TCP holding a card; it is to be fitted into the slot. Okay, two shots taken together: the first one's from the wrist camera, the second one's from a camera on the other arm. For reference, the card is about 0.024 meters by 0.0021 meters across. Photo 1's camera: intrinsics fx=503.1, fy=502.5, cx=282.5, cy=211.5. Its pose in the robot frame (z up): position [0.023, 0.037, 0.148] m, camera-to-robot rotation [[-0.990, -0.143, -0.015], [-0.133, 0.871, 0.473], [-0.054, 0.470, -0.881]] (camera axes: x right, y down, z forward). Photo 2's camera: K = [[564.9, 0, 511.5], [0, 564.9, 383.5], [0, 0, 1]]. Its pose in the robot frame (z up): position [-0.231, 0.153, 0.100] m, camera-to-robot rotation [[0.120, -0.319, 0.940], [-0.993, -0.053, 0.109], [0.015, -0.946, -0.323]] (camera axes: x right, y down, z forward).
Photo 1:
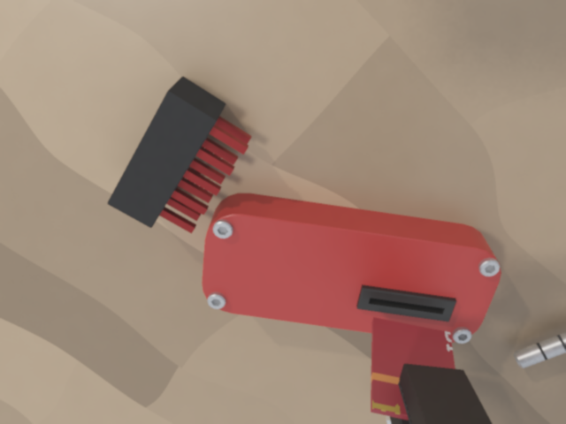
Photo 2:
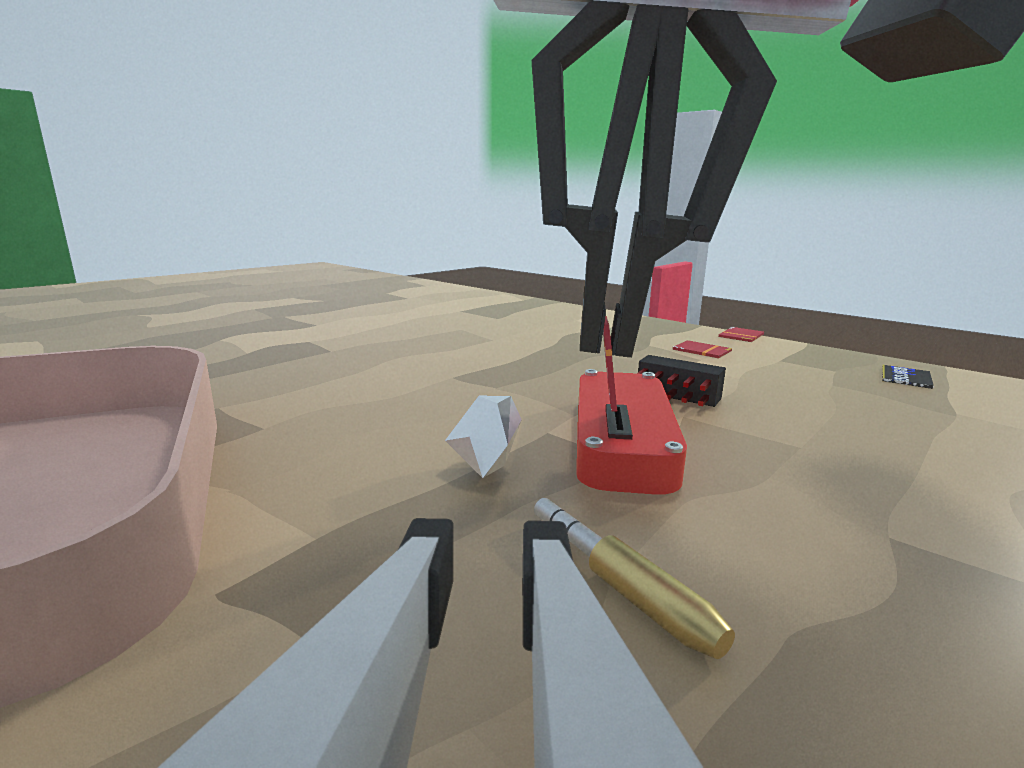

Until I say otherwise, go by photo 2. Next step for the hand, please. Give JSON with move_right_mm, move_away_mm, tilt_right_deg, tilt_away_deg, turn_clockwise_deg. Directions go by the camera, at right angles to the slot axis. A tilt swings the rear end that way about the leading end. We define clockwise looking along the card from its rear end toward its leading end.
{"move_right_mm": 2.6, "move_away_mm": 1.2, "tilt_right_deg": 9, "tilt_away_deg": -4, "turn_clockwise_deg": 0}
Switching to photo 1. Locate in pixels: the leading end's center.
(410, 326)
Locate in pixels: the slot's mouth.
(406, 306)
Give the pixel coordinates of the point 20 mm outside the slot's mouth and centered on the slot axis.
(417, 350)
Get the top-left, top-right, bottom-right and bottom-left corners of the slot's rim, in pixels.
(370, 297), (444, 308), (442, 314), (368, 303)
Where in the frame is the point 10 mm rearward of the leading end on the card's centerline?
(412, 352)
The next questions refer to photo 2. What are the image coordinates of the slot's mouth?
(618, 417)
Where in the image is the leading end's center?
(612, 402)
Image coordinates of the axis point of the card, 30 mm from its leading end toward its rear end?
(605, 325)
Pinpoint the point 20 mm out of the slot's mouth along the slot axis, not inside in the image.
(622, 368)
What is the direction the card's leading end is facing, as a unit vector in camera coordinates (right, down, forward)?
[0.13, 0.97, 0.22]
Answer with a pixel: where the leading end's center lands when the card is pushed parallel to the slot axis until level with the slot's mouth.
(611, 418)
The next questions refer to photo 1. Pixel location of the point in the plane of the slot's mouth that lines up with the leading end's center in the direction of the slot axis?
(407, 313)
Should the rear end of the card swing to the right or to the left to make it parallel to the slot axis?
right
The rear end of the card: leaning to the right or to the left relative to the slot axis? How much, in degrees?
left, 8°
